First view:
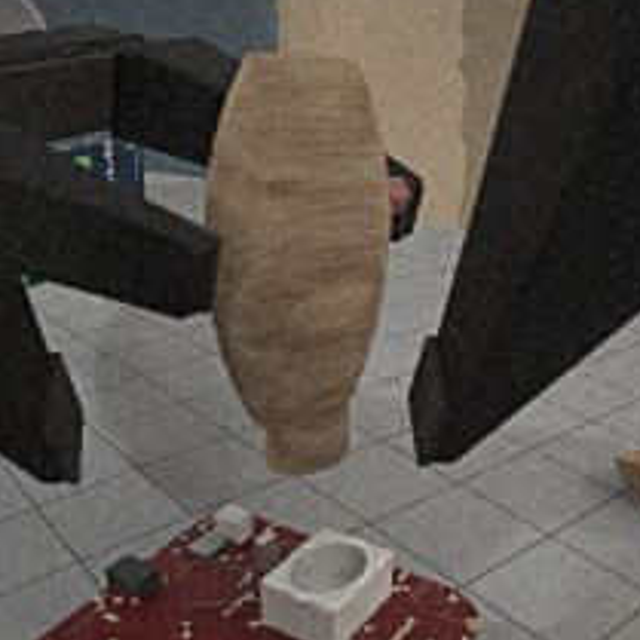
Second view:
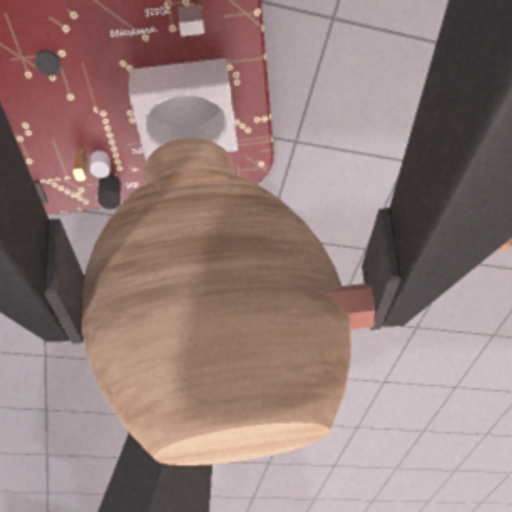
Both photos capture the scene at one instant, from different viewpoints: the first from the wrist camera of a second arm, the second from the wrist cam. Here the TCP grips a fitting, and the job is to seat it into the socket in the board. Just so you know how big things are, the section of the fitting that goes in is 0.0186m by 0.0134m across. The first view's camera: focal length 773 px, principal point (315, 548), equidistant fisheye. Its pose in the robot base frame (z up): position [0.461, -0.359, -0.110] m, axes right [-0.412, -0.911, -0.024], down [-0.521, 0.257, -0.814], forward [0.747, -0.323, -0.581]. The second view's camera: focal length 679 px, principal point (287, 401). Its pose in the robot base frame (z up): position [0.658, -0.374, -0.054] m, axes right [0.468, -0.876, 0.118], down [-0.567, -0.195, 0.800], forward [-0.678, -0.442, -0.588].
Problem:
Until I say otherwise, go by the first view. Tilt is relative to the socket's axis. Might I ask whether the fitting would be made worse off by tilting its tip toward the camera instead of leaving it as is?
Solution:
Yes
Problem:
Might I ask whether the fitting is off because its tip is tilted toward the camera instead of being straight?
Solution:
Yes
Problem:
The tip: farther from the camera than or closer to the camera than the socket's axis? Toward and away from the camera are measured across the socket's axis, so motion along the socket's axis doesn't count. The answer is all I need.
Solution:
Farther
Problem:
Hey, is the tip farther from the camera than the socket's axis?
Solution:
Yes
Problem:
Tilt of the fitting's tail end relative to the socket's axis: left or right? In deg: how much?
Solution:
Right, 1 degree
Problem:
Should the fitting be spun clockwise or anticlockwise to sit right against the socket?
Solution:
anticlockwise
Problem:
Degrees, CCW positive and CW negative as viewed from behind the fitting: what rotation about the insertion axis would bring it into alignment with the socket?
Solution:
5°
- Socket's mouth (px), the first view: (327, 565)
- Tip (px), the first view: (307, 457)
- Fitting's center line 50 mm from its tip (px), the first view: (306, 189)
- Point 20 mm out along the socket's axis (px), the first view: (326, 479)
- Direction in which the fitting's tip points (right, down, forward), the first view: [0.00, 0.86, 0.51]
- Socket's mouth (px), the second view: (185, 124)
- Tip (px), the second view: (188, 165)
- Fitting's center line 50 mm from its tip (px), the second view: (221, 333)
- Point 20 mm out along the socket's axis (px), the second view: (188, 175)
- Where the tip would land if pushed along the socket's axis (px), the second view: (185, 106)
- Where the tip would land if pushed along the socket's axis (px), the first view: (310, 556)
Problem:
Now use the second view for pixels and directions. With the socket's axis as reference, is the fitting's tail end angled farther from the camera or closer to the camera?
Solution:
Closer
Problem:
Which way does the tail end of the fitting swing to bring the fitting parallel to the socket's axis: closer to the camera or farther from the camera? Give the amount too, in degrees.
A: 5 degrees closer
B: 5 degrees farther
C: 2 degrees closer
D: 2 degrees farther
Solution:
D
